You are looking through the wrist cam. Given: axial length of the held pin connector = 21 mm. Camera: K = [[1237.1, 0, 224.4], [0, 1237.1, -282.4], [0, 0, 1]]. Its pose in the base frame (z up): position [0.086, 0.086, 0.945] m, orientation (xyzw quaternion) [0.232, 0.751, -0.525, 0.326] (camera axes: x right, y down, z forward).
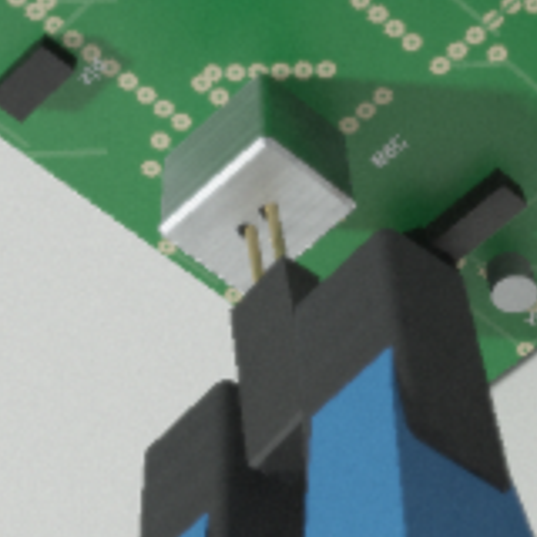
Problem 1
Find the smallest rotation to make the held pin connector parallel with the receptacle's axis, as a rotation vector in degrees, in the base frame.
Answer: [2, 0, -5]
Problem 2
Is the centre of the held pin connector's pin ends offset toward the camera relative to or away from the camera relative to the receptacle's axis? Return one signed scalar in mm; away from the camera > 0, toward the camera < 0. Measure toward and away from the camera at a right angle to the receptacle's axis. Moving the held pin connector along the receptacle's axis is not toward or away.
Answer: -0.6
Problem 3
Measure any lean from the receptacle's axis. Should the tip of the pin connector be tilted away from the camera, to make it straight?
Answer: No
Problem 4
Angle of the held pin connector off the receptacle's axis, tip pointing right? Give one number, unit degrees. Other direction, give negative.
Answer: -5
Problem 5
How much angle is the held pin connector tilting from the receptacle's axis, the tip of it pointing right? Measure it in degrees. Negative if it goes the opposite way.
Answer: -5
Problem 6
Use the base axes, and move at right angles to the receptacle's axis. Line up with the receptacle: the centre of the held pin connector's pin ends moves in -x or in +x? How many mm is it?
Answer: 0.7 mm +x
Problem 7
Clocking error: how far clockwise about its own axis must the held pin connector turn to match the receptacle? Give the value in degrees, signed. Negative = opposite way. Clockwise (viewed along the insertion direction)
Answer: 4
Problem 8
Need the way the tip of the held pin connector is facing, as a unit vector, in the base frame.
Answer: [0.09, -1.00, 0.04]
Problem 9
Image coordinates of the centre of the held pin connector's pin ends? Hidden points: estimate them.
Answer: [261, 218]
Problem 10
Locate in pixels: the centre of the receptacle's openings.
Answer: [257, 222]
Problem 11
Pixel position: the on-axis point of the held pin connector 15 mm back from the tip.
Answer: [288, 374]
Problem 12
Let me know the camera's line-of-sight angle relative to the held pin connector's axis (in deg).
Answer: 40
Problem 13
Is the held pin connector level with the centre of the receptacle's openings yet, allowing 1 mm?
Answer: Yes
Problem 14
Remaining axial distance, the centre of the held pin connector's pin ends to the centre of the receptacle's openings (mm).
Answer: 0.3 mm
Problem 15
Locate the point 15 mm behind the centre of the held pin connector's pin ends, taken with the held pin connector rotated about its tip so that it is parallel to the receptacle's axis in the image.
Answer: [269, 382]
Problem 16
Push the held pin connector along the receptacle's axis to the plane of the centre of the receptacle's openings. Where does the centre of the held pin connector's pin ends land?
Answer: [261, 216]
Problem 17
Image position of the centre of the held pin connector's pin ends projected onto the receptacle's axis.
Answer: [257, 225]
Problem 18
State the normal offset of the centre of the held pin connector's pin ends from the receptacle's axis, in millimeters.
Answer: 0.7
